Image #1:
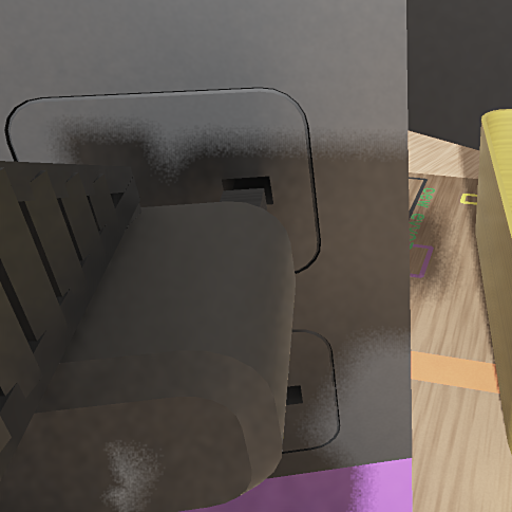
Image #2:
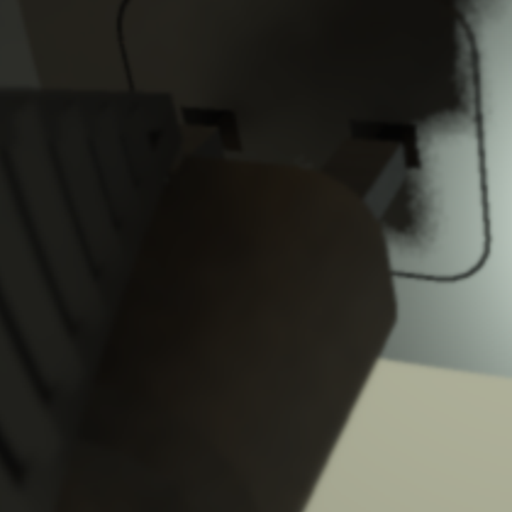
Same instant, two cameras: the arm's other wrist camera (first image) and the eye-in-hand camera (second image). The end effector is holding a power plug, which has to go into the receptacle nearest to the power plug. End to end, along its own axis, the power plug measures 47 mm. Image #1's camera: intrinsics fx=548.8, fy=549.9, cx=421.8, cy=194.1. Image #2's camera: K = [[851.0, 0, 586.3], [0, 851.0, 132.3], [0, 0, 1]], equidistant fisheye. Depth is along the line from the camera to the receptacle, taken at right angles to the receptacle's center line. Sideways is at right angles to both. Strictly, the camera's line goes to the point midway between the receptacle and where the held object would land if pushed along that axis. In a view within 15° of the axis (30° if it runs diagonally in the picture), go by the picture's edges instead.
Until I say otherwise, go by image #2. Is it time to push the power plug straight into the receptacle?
Yes. It's lined up and straight, so guide it straight in.
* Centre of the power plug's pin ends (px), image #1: (174, 203)
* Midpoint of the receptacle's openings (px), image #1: (178, 197)
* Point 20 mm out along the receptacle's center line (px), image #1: (143, 269)
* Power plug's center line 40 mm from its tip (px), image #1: (74, 406)
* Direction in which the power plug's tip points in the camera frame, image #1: [-0.15, -0.47, 0.87]
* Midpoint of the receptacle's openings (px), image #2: (293, 136)
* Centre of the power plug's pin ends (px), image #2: (284, 146)
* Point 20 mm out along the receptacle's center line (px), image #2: (201, 240)
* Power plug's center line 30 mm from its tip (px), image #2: (133, 324)
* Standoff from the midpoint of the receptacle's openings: 2.3 mm
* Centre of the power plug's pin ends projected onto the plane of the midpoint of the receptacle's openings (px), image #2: (293, 136)
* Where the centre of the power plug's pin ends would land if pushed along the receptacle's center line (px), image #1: (178, 197)
